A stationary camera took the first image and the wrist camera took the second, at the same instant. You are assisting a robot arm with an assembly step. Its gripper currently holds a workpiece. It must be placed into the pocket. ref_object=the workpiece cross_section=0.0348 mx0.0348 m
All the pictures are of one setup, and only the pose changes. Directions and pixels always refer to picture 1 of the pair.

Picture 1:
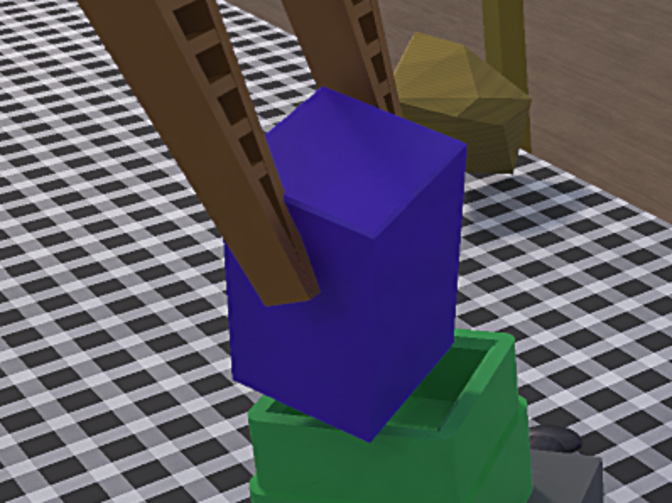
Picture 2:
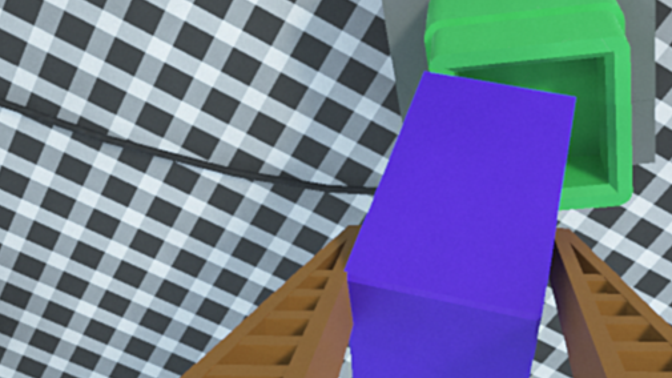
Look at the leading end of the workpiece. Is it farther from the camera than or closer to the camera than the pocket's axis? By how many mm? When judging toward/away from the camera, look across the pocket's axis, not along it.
7.2 mm closer
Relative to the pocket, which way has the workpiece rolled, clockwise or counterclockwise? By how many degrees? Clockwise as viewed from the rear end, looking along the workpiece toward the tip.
11 degrees clockwise
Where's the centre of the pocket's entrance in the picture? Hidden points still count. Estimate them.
(386, 374)

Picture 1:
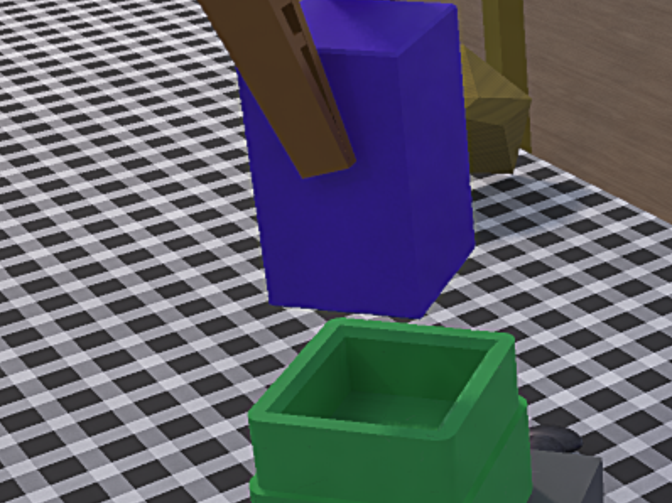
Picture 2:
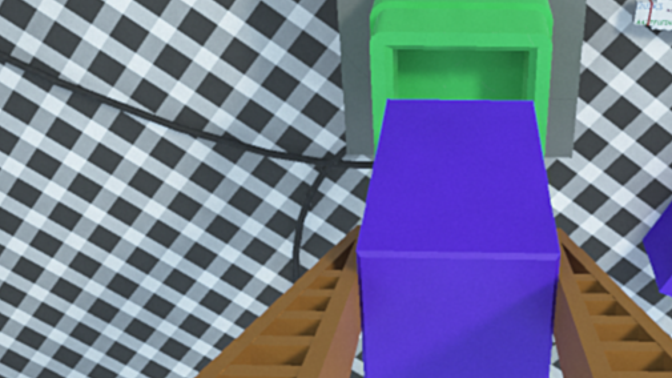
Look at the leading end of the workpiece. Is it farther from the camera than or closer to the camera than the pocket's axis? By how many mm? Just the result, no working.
0.0 mm
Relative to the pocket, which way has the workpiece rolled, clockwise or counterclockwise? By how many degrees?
0 degrees
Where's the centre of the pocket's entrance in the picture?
(386, 374)

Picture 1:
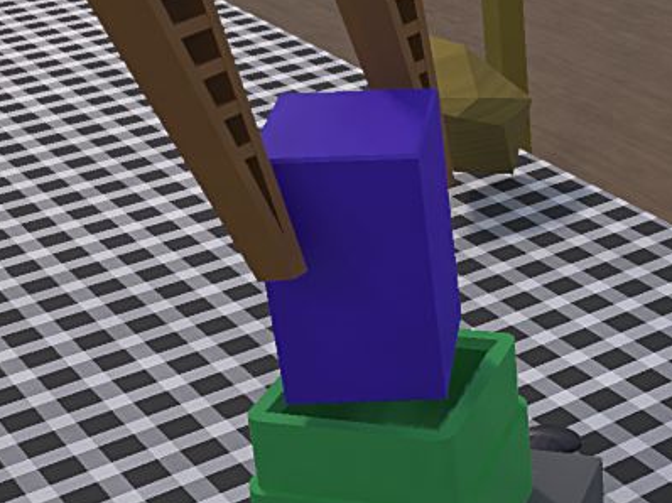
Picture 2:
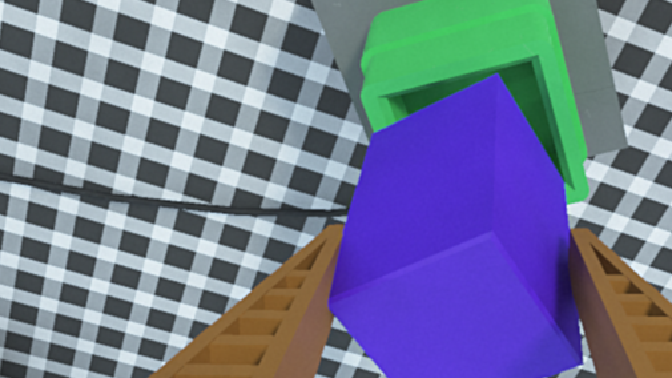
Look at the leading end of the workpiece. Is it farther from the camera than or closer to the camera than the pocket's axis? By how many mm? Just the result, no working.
1.9 mm closer
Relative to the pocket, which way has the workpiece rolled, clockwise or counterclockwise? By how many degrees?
14 degrees counterclockwise
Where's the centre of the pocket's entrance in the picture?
(386, 374)

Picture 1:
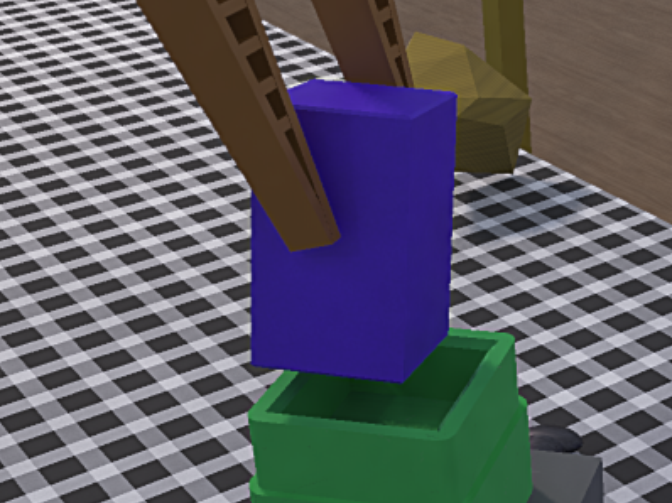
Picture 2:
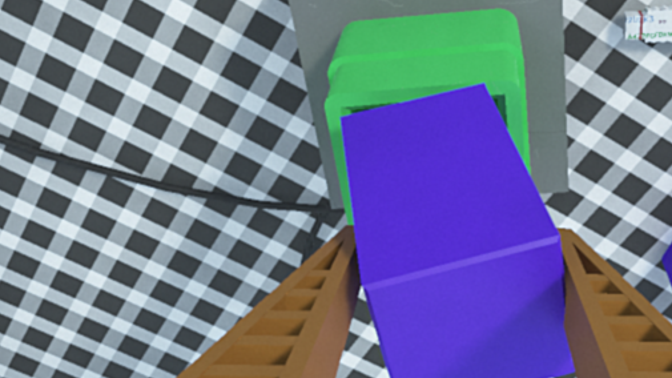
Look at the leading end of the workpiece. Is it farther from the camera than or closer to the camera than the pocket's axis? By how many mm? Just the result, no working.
2.7 mm farther
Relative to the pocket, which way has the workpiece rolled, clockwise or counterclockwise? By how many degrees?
4 degrees counterclockwise
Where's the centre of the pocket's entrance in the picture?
(386, 374)
